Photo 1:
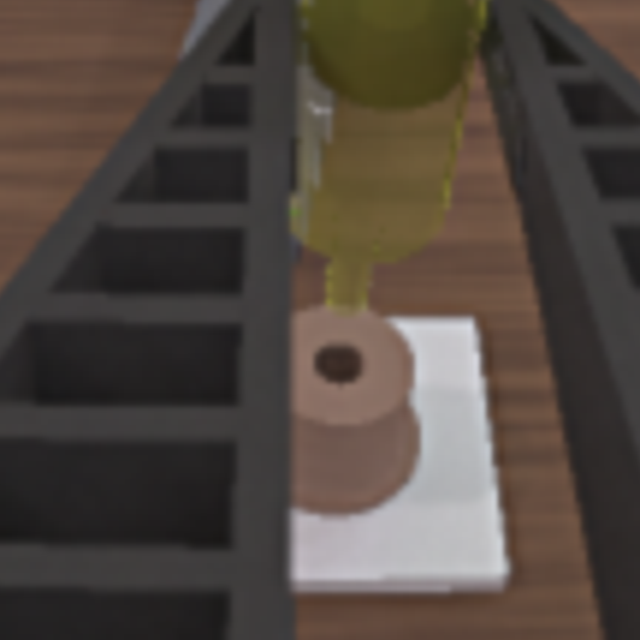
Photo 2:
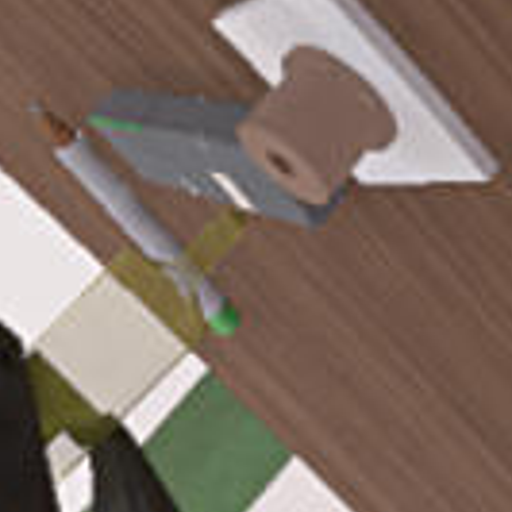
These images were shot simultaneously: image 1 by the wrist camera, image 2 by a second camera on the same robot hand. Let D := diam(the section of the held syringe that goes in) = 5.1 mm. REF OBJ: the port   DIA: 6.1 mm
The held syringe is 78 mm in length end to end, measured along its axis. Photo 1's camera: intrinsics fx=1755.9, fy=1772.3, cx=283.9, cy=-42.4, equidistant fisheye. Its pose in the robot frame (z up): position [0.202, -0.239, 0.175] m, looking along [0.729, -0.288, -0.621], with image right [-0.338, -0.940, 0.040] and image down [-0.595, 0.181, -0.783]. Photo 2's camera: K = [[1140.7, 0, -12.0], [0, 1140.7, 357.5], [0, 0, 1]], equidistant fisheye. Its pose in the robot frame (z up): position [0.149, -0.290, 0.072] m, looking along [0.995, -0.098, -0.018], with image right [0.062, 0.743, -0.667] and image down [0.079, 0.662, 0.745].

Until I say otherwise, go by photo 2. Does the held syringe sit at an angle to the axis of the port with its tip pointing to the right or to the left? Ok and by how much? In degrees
2.9° right
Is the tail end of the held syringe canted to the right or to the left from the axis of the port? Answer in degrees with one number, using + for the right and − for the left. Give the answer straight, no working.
-2.9
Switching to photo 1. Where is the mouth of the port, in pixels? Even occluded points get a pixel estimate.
[339, 363]
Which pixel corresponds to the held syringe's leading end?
[345, 303]
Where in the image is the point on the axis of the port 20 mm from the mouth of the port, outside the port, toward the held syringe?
[351, 244]
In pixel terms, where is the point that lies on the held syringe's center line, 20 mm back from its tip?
[366, 171]
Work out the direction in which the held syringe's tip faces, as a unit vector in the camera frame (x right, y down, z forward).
[-0.08, 0.80, 0.60]
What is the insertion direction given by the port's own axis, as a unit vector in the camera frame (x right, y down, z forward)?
[-0.04, 0.78, 0.62]
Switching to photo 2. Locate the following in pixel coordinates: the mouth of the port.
[281, 165]
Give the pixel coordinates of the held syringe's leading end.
[237, 217]
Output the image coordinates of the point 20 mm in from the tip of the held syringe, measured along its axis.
[145, 312]
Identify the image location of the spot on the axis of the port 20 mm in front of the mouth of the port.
[197, 261]
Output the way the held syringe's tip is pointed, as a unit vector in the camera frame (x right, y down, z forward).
[0.70, -0.71, 0.00]
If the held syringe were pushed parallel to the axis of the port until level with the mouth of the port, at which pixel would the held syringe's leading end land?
[283, 165]
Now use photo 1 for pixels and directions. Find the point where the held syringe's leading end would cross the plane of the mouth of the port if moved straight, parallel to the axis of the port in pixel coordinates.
[339, 366]
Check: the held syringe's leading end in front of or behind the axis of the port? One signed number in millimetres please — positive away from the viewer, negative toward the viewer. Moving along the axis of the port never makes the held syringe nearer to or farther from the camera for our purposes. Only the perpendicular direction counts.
0
